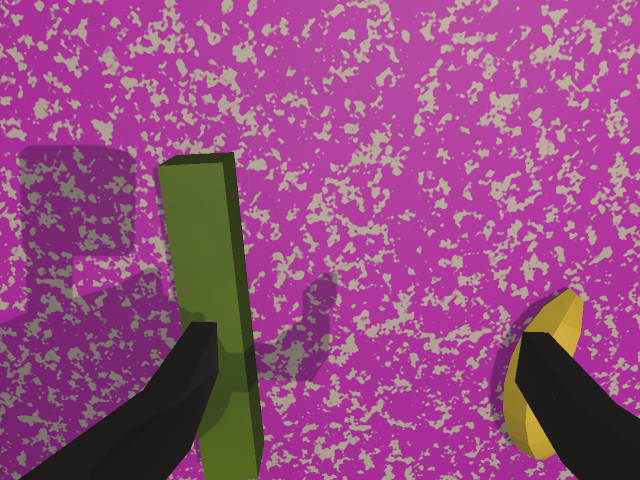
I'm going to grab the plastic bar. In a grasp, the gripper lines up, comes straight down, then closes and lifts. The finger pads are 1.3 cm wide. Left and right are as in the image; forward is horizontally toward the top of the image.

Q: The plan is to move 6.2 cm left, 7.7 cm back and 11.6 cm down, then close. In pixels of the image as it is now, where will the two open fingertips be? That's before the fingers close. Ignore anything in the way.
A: (147, 367) and (288, 372)

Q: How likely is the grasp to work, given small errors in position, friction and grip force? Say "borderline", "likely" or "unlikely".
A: likely
